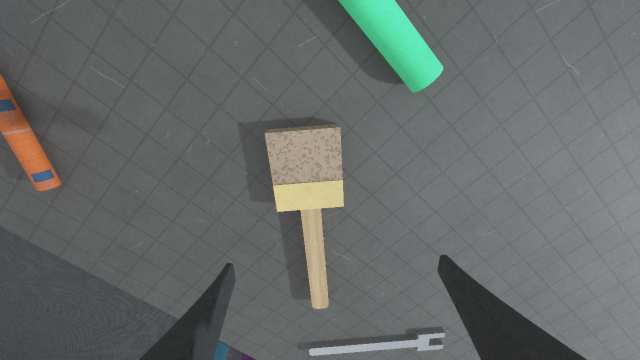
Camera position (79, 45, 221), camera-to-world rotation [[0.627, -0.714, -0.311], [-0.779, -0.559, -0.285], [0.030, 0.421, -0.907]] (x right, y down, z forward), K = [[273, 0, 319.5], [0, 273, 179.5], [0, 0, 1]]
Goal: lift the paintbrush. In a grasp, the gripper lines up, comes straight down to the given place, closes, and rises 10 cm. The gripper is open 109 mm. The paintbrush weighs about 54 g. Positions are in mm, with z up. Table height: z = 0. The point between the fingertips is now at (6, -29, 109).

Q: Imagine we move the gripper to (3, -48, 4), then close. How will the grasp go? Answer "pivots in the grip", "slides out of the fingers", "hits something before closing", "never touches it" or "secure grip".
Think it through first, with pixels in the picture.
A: Open fingertips: (280, 198) and (400, 194)
Their height above the table: 4 mm
Way in: a finger hits the paintbrush at (278, 198).
Answer: hits something before closing

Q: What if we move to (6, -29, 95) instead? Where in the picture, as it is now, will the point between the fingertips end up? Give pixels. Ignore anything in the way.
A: (334, 248)

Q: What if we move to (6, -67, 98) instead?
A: (382, 282)

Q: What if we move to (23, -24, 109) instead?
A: (350, 242)

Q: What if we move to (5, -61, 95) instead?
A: (373, 275)

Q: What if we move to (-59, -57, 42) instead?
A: (306, 273)

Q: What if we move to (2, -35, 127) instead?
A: (344, 303)

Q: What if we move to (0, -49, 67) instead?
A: (347, 242)

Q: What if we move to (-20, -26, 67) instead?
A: (304, 245)
